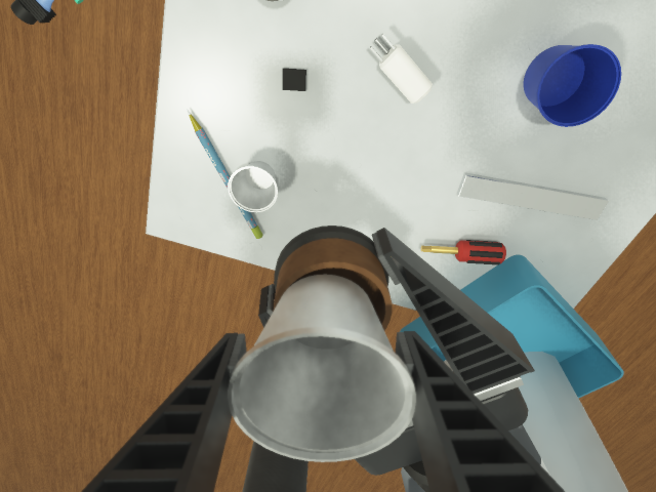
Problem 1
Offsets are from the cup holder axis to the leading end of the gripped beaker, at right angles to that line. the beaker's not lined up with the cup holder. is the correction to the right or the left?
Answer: to the right

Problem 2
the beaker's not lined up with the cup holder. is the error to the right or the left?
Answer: to the left

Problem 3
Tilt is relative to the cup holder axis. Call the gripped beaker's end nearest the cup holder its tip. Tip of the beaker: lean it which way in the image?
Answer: Left

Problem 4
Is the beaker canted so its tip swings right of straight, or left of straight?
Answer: Right
